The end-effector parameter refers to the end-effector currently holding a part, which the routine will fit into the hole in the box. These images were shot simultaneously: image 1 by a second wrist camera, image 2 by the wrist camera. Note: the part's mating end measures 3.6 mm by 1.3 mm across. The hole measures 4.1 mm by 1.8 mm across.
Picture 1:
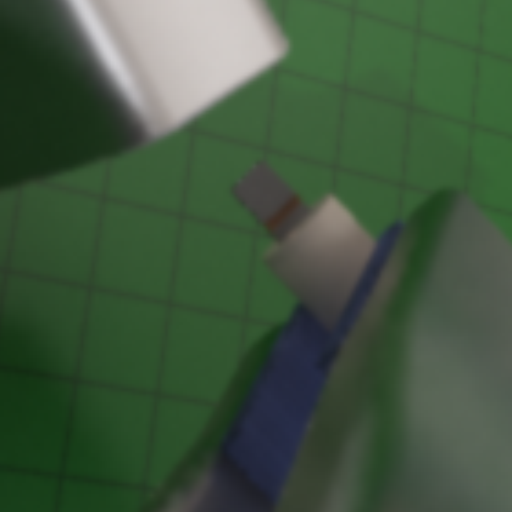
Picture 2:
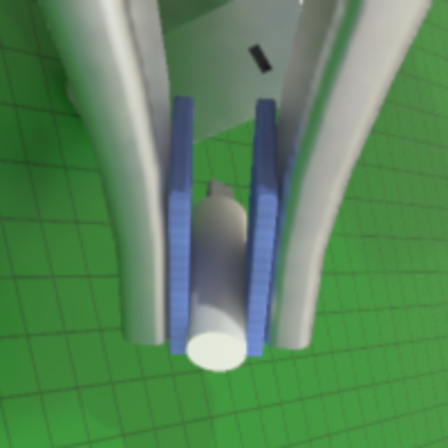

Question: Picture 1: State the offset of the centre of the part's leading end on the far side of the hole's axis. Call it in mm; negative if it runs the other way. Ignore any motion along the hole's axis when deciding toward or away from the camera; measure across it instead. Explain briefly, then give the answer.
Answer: Picture 1: leading end at (246, 174), hole at (166, 112)
Picture 2: leading end at (219, 186), hole at (260, 59)
Let g be the gap along the axis, d the offset away from picture 1's camera, and s the offset to the right in picture 1
s ≈ 3.0 mm
In picture 1 it looks 7.6 mm out along the axis: 0.99 g - 0.13 d = 7.6
In picture 2 it looks 17.2 mm out along the axis: 0.58 g + 0.81 d + 0.08 s = 17.2
Solving: g = 9.5 mm, d = 14.1 mm
Answer: 14.1

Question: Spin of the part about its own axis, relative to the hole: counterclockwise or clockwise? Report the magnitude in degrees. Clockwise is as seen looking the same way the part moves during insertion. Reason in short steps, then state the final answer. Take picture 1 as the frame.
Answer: Across its leading end, its midline runs from (230, 189) to (262, 159)
Matched to the hole, that would run from (232, 188) to (259, 161)
So it's rolled about 24° counterclockwise
Answer: counterclockwise, 24°

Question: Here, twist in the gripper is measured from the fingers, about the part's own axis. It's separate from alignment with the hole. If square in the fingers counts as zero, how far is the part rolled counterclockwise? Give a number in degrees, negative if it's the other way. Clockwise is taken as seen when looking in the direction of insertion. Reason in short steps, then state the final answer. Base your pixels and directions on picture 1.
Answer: Across its leading end, its midline runs from (230, 189) to (262, 159)
Square in the fingers, that would run from (230, 187) to (261, 161)
So it's rolled about 31° clockwise
Answer: -31

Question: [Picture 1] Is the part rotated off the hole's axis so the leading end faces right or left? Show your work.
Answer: Leading end at (246, 174)
10 mm back along its center line: (328, 261)
If it were straight, that would be at (303, 278)
The difference has a component of 30.0 px right
At about 12.42 px/mm, that's 30.0 / 12.42 = 2.4 mm
Its back end leans asin(2.4 / 10) = 14° that way, so its leading end points left
Answer: left
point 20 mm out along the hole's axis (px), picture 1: (291, 337)
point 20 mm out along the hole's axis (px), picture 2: (221, 151)
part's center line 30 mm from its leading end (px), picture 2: (216, 348)
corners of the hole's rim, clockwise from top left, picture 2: (247, 48), (258, 43), (273, 69), (262, 74)
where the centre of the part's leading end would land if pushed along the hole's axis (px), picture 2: (237, 144)
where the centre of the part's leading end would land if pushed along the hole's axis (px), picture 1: (190, 73)

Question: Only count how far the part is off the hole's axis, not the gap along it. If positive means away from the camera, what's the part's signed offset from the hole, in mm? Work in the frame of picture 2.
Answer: +14.3 mm

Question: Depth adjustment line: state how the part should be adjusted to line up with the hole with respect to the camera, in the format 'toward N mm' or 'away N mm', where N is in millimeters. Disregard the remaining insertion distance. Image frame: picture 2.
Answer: toward 14.3 mm

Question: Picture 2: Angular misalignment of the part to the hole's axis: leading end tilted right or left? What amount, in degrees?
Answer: left, 14°

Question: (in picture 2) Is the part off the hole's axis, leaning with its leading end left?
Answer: yes
